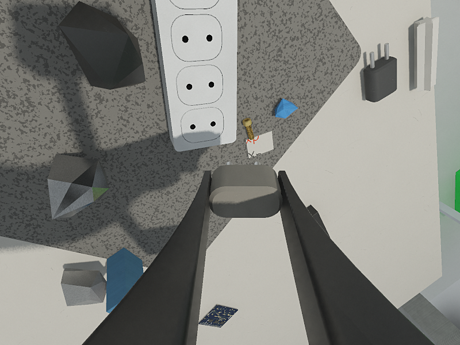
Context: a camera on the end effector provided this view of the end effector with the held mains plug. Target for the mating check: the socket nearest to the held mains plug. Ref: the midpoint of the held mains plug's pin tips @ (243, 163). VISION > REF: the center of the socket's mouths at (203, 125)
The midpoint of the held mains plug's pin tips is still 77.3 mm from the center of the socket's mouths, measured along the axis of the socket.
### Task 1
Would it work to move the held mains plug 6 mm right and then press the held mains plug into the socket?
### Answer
Not yet. That move goes the wrong way. Tilt the held mains plug's back end 21° right, pivoting on its leading end. Shift the held mains plug 6 mm left. Then guide it straight in.
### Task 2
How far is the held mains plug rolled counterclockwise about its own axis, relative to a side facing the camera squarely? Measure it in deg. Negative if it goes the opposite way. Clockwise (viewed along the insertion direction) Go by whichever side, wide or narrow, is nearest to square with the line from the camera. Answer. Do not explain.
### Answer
-4
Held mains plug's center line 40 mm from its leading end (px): (245, 200)
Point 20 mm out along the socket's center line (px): (209, 133)
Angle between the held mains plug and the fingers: 0°
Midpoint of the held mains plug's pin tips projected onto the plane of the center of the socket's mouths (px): (209, 124)
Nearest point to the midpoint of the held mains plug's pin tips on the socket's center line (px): (234, 166)
